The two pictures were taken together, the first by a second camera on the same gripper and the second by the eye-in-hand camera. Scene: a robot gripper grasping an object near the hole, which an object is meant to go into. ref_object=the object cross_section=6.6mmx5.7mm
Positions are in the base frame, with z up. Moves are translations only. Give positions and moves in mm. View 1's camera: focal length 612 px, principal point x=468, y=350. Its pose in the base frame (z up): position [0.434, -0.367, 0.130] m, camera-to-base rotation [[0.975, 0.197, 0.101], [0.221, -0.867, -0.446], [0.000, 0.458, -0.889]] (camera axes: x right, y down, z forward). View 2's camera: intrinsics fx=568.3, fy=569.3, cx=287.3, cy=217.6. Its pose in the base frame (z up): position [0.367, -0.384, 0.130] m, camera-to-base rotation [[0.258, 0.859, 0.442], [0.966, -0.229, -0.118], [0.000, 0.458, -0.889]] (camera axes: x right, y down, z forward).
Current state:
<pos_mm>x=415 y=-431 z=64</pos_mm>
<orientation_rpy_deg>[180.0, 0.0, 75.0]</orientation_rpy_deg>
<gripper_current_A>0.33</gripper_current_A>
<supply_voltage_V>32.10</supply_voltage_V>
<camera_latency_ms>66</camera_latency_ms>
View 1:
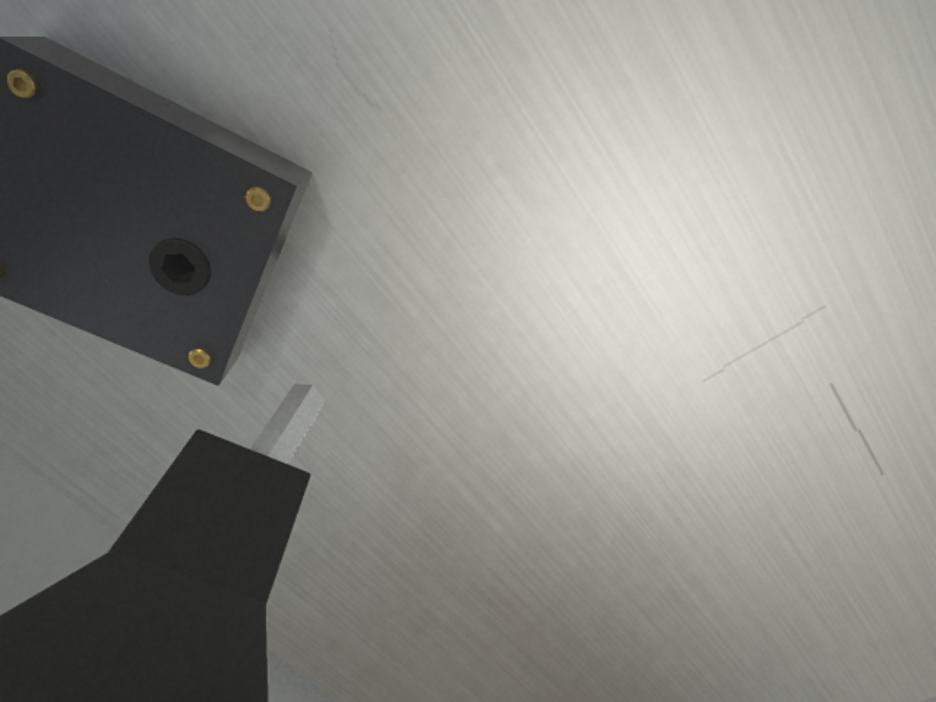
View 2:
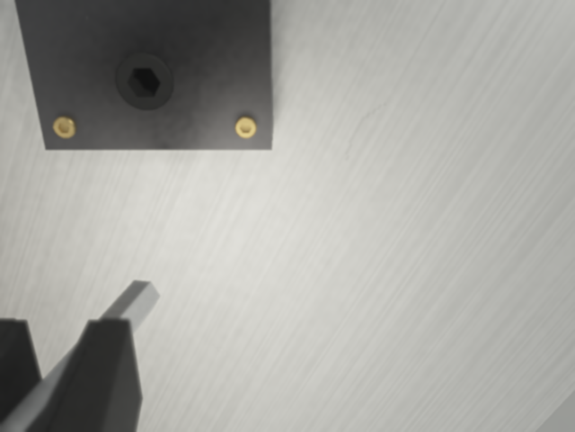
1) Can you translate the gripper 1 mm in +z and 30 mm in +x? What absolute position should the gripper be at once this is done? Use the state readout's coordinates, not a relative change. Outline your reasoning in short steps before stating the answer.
Now at x=415 y=-431 z=64
Move by x=30 y=0 z=1
x: 415 + 30 = 445
y: -431 + 0 = -431
z: 64 + 1 = 65
Final answer: x=445 y=-431 z=65

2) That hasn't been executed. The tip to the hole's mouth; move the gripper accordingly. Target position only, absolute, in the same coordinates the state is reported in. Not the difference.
x=382 y=-425 z=37
